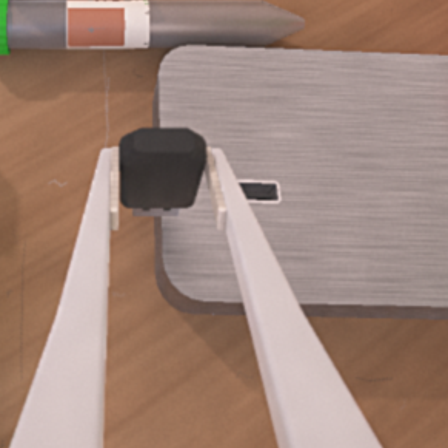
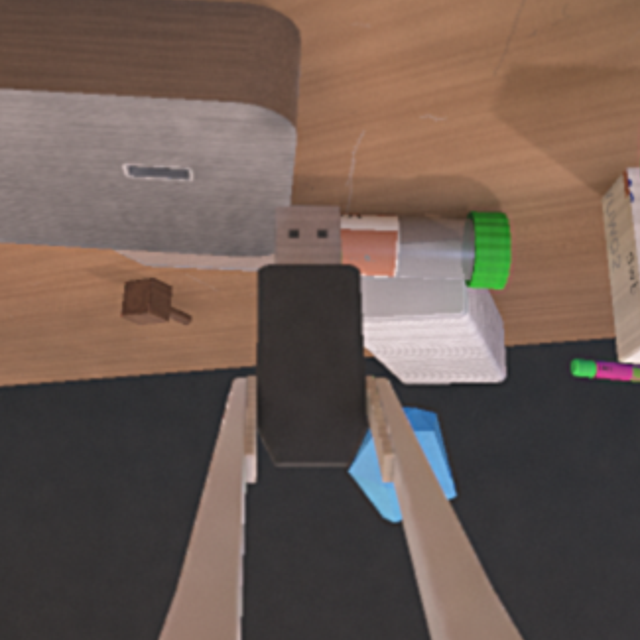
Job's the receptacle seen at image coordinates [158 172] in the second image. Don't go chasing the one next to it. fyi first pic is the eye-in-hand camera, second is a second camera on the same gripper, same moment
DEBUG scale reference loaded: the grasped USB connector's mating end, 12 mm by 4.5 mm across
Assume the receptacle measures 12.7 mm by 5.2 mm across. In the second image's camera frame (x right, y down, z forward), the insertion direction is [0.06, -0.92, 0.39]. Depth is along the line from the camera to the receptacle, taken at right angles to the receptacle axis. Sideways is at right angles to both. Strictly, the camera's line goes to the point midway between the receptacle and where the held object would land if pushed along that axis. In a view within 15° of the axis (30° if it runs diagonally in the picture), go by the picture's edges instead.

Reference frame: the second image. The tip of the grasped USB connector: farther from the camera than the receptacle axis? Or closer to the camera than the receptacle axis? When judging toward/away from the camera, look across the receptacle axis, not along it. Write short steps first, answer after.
The second image: tip at [306, 209], receptacle at [158, 172]
The first image: tip at [155, 207], receptacle at [255, 191]
Let g be the gap along the axis, d the offset away from the second image's camera, and s the offset to the right in the second image
s ≈ 29.3 mm
In the second image it looks 3.5 mm out along the axis: 0.91 g + 0.42 d - 0.04 s = 3.5
In the first image it looks -19.3 mm out along the axis: 0.39 g + 0.75 d - 0.53 s = -19.3
Solving: g = 9.8 mm, d = -10.1 mm
Final answer: closer

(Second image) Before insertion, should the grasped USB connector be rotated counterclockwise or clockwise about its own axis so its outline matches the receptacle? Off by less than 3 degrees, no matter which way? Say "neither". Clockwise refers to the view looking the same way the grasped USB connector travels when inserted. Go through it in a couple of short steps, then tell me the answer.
Across its tip, its midline runs from [274, 209] to [339, 209]
Matched to the receptacle, that would run from [274, 209] to [338, 209]
So it's rolled about 1° counterclockwise
Final answer: neither

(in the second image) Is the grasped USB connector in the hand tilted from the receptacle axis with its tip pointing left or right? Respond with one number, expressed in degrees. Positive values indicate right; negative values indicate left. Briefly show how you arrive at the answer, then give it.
Tip at [306, 209]
30 mm back along its center line: [310, 368]
If it were straight, that would be at [300, 368]
The difference has a component of 10.3 px right
At about 5.74 px/mm, that's 10.3 / 5.74 = 1.8 mm
Its back end leans asin(1.8 / 30) = 3° that way, so its tip points left
Final answer: -3

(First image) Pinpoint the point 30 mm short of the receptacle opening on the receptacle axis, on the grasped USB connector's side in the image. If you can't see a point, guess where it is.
[283, 152]

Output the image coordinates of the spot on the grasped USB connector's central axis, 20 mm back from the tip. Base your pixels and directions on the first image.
[158, 182]

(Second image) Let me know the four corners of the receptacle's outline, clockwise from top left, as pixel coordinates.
[125, 164], [188, 168], [190, 179], [128, 176]

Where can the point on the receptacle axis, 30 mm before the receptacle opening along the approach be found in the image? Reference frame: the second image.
[141, 316]

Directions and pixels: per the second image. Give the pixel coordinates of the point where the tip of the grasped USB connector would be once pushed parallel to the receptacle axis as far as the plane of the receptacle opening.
[309, 162]

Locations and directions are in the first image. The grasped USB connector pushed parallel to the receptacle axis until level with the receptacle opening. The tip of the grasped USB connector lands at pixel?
[151, 218]
